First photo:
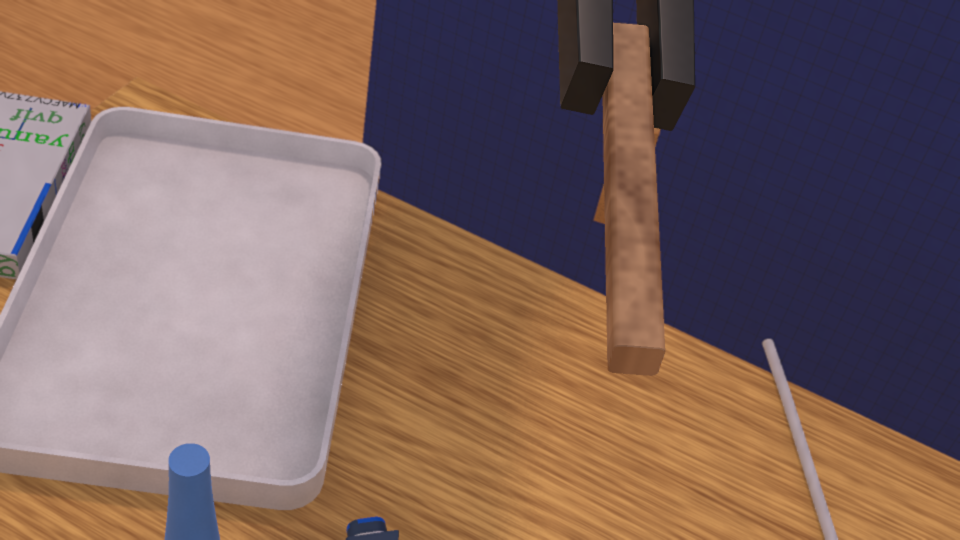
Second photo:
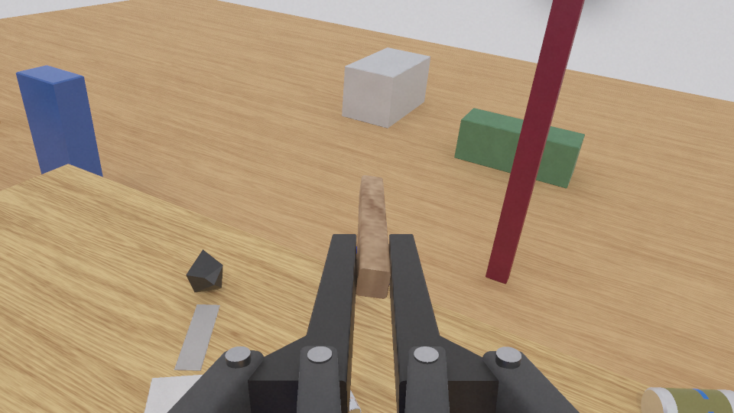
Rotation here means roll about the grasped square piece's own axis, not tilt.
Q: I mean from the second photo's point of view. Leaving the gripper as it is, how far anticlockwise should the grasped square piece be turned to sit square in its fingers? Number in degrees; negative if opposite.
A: +9

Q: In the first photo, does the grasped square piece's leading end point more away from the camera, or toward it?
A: Toward

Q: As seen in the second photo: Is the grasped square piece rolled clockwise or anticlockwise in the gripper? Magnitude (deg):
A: Clockwise, 9 deg
